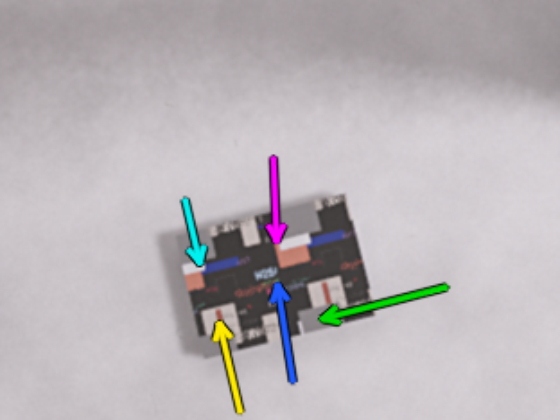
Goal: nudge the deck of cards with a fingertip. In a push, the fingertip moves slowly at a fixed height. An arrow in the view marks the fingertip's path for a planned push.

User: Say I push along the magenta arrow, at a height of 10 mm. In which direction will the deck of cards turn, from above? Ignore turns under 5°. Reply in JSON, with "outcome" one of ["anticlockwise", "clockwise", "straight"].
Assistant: {"outcome": "straight"}
